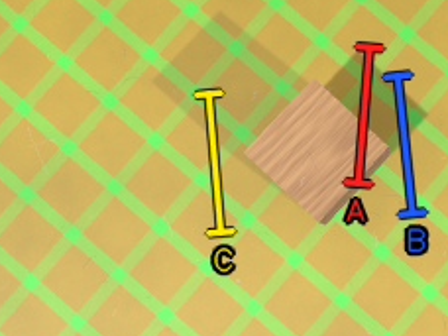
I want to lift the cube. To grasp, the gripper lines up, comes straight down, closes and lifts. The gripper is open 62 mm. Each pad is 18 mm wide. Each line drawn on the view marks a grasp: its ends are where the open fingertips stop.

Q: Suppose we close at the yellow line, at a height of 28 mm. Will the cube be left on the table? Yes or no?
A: Yes
